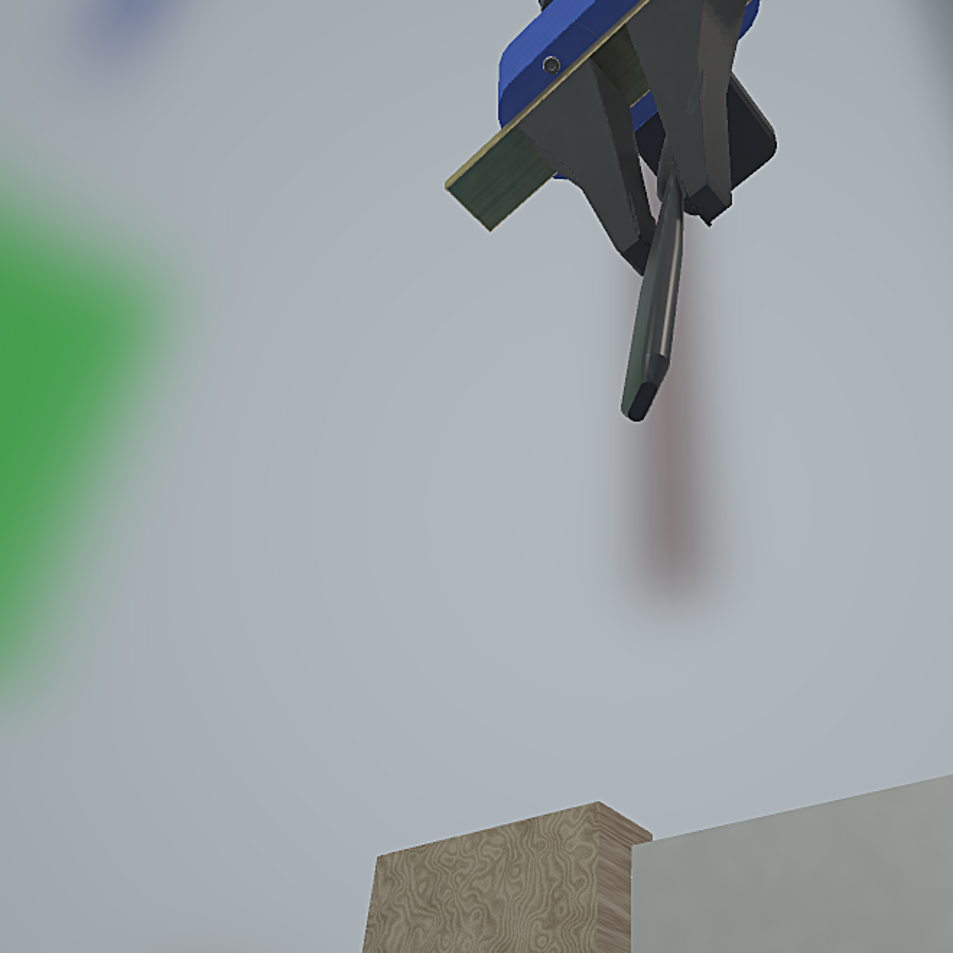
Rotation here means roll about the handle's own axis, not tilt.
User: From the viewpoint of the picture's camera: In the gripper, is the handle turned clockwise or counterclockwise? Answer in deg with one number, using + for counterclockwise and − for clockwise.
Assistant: 31
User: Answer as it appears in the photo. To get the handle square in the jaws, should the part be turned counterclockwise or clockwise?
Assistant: Clockwise
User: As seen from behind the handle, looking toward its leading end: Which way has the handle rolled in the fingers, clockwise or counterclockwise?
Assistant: Clockwise
